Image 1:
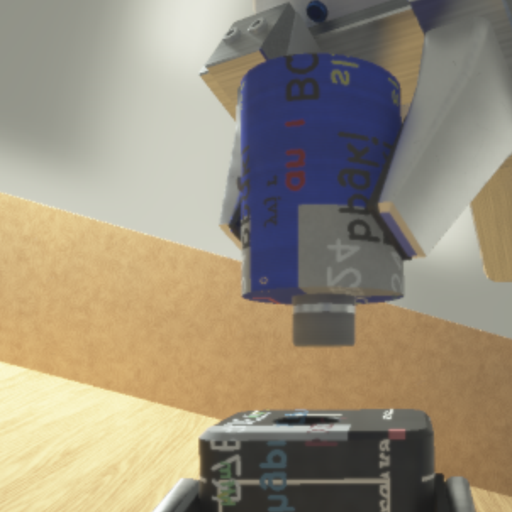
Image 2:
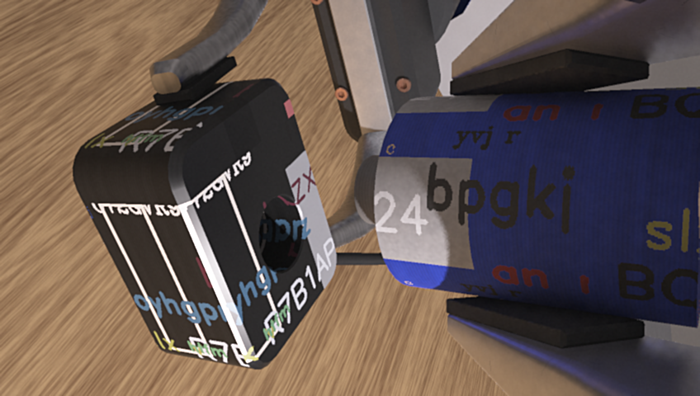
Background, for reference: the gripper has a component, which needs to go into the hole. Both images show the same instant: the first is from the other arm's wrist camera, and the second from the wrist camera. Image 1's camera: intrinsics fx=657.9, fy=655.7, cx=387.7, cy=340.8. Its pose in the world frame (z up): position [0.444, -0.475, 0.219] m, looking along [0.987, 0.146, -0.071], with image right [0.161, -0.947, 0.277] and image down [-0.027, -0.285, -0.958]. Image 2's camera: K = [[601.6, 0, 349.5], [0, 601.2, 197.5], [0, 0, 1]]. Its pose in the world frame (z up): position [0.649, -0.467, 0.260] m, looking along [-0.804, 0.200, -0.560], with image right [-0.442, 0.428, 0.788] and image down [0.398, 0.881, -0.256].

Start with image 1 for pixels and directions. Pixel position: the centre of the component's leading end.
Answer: [324, 346]

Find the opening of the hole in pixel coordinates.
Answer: [307, 420]

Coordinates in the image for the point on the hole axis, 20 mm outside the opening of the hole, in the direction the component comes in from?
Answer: [305, 321]

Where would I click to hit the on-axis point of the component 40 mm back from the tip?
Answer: [322, 138]

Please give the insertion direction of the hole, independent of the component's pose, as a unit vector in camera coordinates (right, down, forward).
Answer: [0.01, 1.00, 0.02]

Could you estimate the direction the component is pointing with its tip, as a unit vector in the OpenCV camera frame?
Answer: [0.01, 1.00, -0.05]

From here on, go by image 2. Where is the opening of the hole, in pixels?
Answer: [283, 233]

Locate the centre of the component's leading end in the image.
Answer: [371, 189]

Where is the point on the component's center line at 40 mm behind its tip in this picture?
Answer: [626, 203]

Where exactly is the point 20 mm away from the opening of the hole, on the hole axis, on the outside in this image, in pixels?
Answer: [385, 238]

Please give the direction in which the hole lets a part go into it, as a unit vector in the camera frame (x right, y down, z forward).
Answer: [-0.88, -0.01, 0.48]

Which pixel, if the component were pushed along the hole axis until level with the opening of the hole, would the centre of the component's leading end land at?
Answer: [296, 188]

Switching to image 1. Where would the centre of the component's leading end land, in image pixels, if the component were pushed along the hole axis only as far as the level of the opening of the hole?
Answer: [325, 426]

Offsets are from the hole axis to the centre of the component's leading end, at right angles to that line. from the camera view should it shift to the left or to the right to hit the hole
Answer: to the left

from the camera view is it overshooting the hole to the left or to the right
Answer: to the right

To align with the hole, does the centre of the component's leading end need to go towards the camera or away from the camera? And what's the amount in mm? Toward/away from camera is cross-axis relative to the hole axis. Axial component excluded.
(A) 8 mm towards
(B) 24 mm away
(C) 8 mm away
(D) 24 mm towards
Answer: C

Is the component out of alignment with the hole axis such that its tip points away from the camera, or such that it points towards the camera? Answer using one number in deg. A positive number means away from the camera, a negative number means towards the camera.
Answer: -4

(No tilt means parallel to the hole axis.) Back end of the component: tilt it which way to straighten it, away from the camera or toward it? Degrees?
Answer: Toward the camera, 4°

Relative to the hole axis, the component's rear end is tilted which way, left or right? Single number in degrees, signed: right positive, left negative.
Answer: 0

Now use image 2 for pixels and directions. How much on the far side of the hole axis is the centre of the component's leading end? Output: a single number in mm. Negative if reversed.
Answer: 4

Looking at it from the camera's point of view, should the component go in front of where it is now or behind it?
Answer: front
